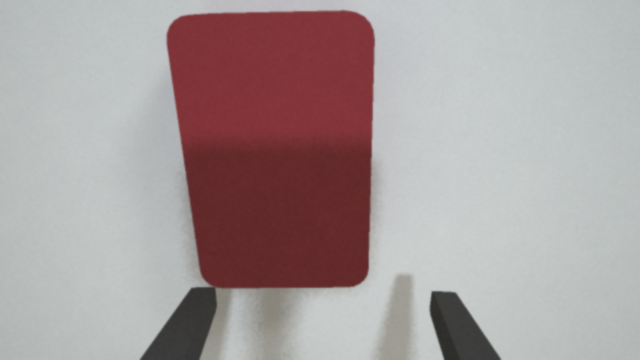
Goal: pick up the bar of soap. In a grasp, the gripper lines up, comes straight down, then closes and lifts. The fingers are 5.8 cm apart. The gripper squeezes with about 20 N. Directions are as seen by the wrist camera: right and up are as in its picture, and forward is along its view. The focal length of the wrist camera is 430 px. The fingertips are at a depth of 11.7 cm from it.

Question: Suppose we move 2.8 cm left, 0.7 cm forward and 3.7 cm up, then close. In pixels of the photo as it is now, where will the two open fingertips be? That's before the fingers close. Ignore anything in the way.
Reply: [125, 160] and [327, 163]

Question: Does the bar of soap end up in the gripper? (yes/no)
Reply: no
